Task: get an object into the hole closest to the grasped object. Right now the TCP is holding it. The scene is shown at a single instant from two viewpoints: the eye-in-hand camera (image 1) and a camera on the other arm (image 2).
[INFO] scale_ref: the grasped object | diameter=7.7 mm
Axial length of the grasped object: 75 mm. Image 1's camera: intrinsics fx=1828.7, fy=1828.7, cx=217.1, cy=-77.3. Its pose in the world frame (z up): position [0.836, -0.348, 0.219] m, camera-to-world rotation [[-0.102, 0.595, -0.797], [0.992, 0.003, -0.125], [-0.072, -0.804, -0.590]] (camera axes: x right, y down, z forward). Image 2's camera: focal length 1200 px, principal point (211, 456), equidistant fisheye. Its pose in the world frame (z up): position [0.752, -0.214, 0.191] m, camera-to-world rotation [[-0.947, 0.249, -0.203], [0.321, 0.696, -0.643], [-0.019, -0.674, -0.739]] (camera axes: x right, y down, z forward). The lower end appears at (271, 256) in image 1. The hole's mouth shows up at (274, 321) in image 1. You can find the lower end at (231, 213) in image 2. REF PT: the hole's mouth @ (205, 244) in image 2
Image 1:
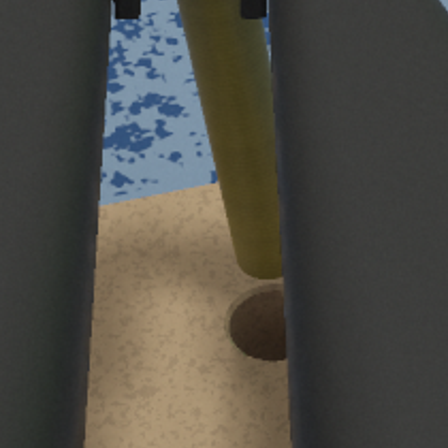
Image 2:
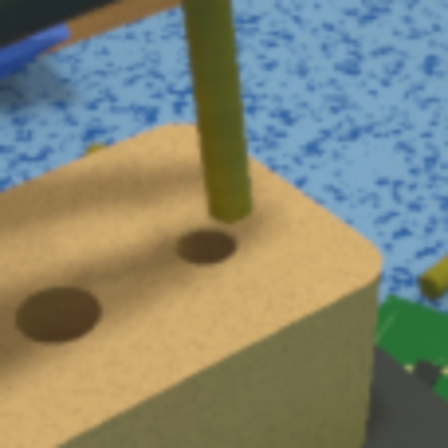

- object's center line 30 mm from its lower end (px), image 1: (230, 58)
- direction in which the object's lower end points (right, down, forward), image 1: [0.15, 0.76, 0.63]
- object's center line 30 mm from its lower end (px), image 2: (212, 50)
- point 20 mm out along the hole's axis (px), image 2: (202, 144)
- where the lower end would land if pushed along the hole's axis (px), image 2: (231, 237)
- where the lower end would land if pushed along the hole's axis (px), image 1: (274, 289)
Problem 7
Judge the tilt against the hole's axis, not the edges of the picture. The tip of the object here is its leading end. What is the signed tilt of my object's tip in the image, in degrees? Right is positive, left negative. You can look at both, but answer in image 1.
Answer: 5°
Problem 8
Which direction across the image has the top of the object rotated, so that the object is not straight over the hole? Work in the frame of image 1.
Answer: Left
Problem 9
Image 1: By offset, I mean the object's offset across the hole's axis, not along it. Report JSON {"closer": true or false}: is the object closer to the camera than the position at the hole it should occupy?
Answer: {"closer": false}
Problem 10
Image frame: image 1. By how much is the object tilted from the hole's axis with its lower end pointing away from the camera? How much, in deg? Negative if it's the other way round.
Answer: 3
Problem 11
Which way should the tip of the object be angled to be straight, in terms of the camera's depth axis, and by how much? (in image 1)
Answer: Toward the camera, 3°
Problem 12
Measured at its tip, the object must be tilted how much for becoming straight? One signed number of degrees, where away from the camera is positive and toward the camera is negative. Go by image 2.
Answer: +3°
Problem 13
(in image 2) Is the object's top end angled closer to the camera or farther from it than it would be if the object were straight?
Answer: It's angled farther from the camera.
